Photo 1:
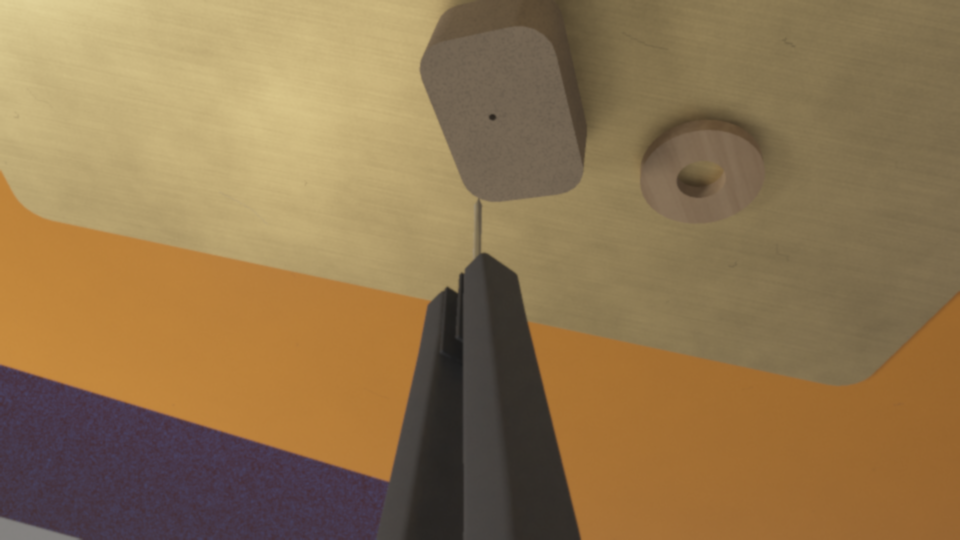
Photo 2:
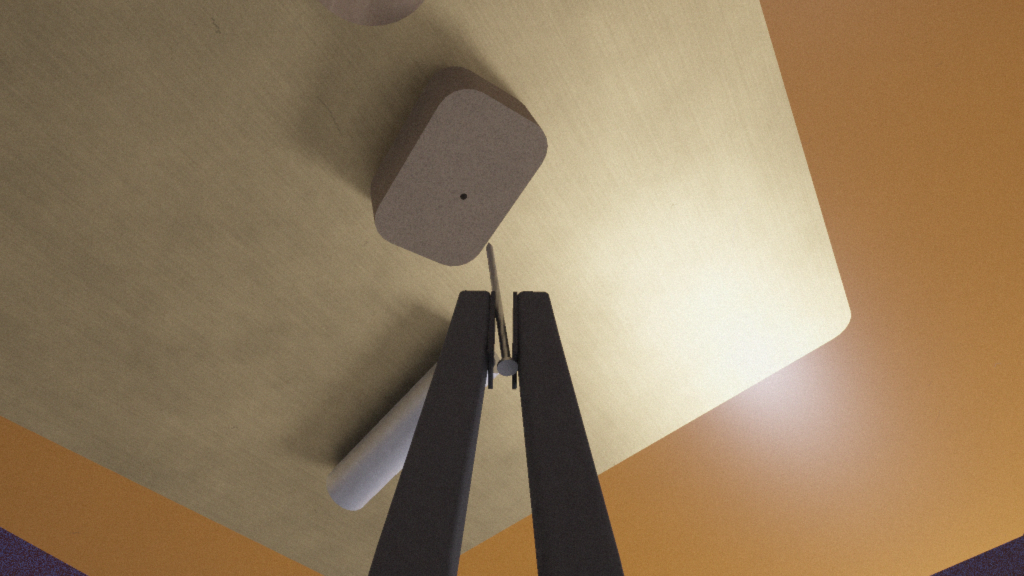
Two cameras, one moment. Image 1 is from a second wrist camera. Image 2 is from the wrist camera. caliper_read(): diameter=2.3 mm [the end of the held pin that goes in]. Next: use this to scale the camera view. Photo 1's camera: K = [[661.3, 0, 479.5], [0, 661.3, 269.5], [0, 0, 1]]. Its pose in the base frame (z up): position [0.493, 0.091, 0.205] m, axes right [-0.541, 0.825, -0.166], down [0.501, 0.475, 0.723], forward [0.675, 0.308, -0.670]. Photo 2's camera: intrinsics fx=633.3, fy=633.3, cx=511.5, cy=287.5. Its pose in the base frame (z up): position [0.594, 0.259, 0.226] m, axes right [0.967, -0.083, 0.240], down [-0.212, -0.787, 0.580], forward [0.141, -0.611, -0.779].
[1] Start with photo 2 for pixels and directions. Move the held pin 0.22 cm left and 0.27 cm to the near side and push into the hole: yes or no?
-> No. That move goes the wrong way. Swing the held pin's tail end 6.3° right and 7.0° to the far side, pivoting on its tip. Shift the held pin 0.22 cm left and 0.27 cm to the far side. Then push it straight in.
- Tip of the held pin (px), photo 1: (478,198)
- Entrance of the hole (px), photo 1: (492,117)
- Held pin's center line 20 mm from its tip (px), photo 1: (477,241)
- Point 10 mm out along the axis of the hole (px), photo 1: (488,134)
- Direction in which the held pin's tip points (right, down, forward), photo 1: [0.01, -0.69, 0.72]
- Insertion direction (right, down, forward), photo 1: [0.17, -0.72, 0.67]
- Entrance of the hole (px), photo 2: (463,196)
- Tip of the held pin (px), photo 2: (488,242)
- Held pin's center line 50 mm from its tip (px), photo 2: (502,330)
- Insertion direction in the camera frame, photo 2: [-0.24, -0.58, 0.78]
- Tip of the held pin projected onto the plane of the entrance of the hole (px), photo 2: (466,188)
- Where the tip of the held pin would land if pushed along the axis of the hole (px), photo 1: (497,125)
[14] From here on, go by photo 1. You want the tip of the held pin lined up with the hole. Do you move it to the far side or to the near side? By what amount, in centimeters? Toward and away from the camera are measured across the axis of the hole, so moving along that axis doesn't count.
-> Near side, 0.26 cm
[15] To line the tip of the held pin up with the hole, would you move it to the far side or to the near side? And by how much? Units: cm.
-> Near side, 0.26 cm
